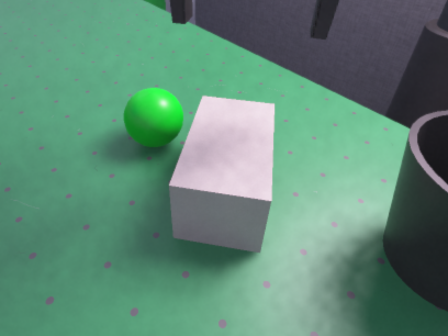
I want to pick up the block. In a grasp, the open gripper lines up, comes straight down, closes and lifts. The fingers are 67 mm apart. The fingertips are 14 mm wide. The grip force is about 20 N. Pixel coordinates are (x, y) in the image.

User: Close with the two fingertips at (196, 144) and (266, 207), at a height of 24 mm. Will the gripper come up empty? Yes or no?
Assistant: Yes
